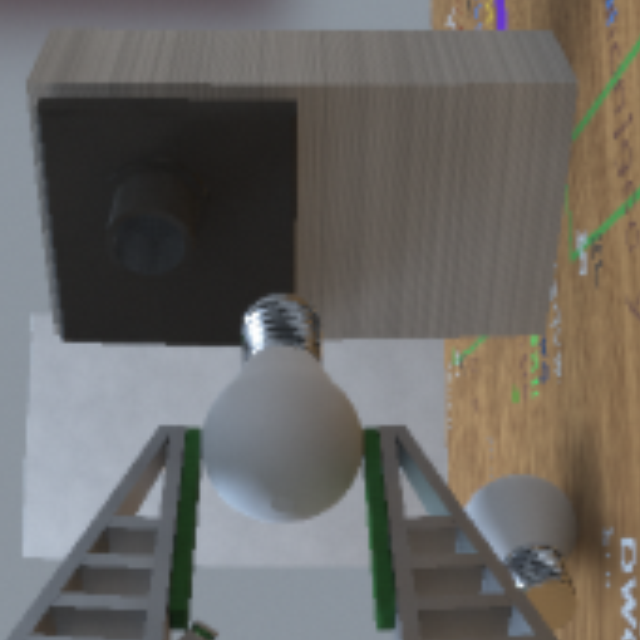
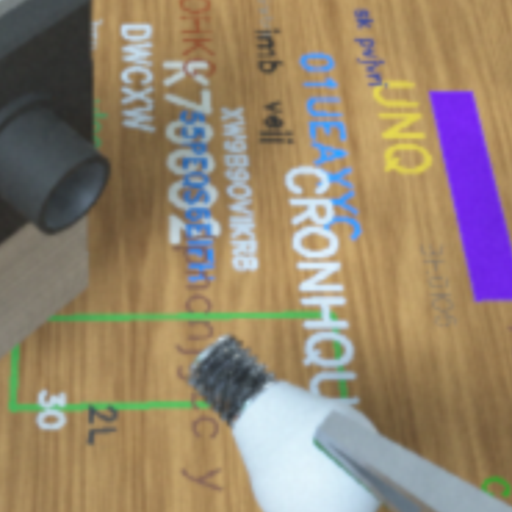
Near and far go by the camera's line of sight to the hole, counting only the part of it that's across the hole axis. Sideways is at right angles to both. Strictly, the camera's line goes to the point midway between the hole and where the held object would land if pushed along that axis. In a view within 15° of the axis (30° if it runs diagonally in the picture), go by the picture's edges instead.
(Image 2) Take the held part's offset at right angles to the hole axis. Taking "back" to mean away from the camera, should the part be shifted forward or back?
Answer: forward

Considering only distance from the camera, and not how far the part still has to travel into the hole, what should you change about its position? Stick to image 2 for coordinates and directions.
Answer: Move it closer to the camera

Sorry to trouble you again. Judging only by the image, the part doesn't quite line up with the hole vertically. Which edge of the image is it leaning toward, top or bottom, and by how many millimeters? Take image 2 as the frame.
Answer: Bottom, 5.5 mm

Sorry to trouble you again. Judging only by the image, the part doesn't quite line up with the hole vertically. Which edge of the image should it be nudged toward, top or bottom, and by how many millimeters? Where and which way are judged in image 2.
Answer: Top, 5.5 mm

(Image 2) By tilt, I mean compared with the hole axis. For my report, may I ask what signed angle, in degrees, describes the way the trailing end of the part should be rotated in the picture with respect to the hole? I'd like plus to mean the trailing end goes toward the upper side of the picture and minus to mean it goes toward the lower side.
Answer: +3.9°
